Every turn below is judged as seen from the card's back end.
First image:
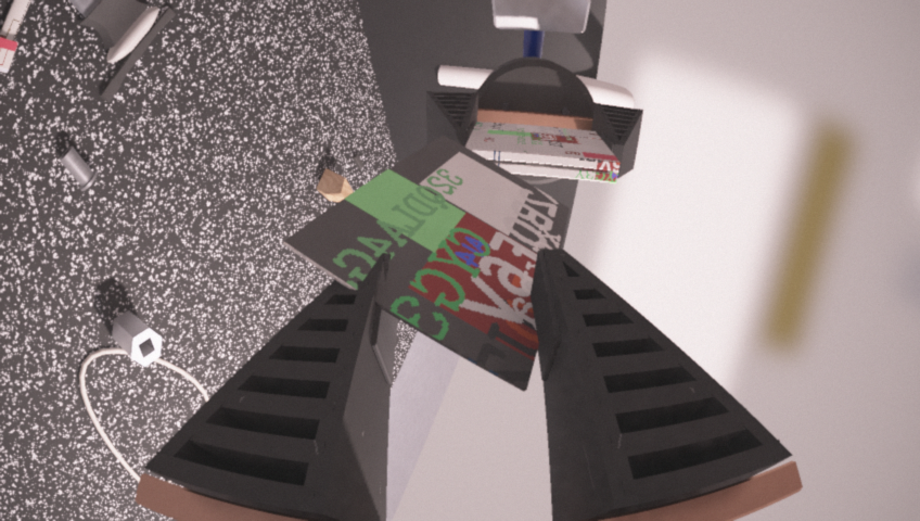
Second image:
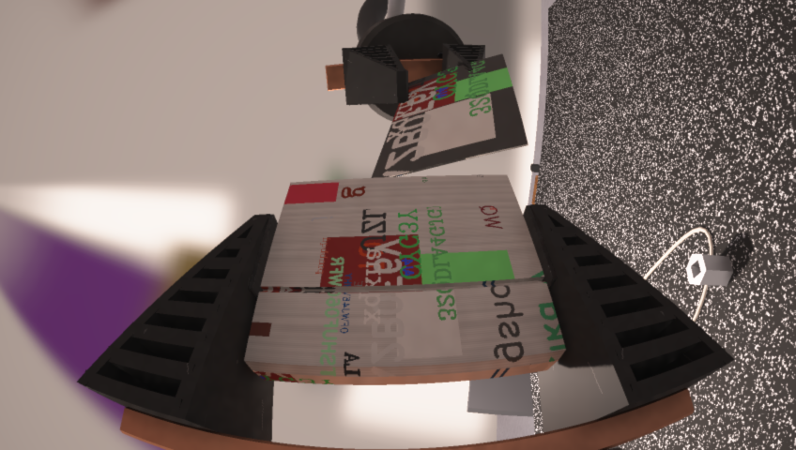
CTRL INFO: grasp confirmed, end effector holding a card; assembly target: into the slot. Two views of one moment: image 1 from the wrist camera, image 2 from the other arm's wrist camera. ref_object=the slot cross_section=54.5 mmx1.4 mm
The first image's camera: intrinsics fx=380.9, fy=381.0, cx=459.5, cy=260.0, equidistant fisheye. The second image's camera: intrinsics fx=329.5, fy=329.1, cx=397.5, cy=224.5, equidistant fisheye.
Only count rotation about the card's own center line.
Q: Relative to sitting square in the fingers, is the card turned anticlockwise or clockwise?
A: clockwise
